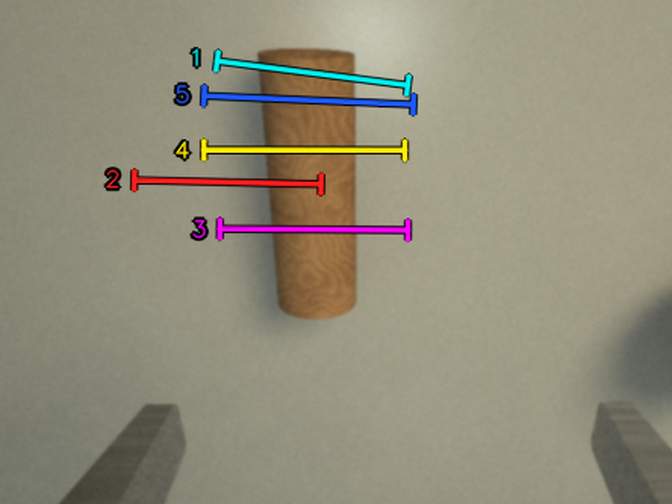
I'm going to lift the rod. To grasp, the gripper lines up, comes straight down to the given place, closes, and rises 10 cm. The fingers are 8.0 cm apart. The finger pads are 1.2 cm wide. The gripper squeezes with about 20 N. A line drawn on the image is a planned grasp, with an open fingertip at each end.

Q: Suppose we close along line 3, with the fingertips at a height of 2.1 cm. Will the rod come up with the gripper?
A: Yes.
